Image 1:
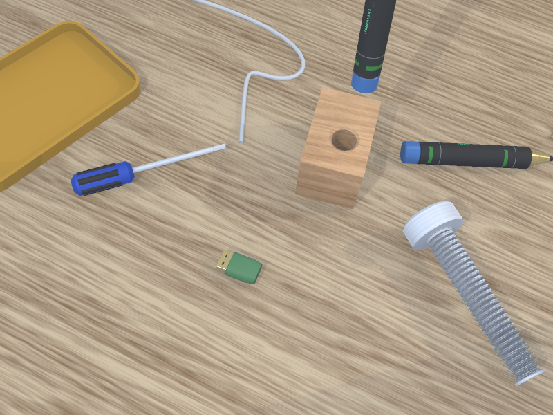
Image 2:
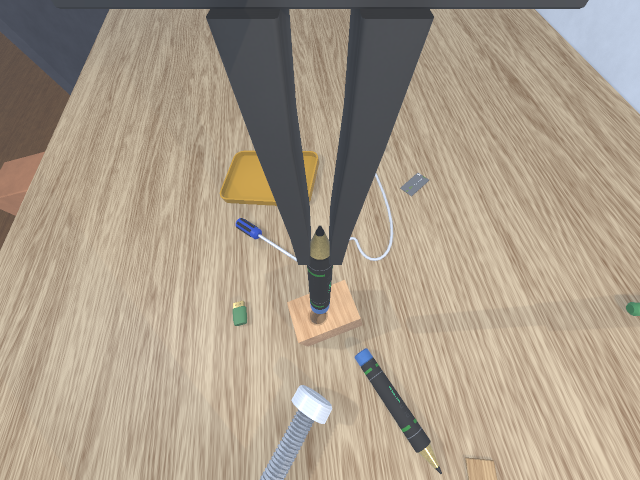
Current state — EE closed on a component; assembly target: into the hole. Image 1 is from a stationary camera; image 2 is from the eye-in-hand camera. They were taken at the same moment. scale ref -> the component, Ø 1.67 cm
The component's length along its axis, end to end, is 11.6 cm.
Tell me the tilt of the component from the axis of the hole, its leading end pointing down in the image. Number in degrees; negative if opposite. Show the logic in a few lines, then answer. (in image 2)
Leading end at (320, 305)
50 mm back along its center line: (320, 280)
If it were straight, that would be at (307, 289)
The difference has a component of 8.4 px up in the image
At about 1.36 px/mm, that's 8.4 / 1.36 = 6.2 mm
Its back end leans asin(6.2 / 50) = 7° that way, so its leading end points down in the image
Final answer: +7
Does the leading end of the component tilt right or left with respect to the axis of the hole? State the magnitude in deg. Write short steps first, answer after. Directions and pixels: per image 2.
Leading end at (320, 305)
50 mm back along its center line: (320, 280)
If it were straight, that would be at (307, 289)
The difference has a component of 12.5 px right
At about 1.38 px/mm, that's 12.5 / 1.38 = 9.1 mm
Its back end leans asin(9.1 / 50) = 10° that way, so its leading end points left
Final answer: 10° left
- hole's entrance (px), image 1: (344, 138)
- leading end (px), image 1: (364, 85)
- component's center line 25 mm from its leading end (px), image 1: (370, 51)
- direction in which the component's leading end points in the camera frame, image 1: [-0.05, 0.66, 0.75]
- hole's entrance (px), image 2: (317, 315)
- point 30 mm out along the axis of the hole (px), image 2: (311, 308)
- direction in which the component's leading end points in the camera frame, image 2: [0.00, 0.55, 0.84]
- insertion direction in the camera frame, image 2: [0.18, 0.43, 0.88]
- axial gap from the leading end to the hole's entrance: 44.5 mm
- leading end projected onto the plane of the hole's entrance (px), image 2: (328, 314)
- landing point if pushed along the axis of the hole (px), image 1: (352, 128)
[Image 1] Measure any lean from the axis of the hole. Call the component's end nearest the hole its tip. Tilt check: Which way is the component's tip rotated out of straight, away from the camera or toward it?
The tip is rotated 12° toward the camera.
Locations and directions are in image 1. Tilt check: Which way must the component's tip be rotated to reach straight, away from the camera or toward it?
The tip must be rotated 12° away from the camera.
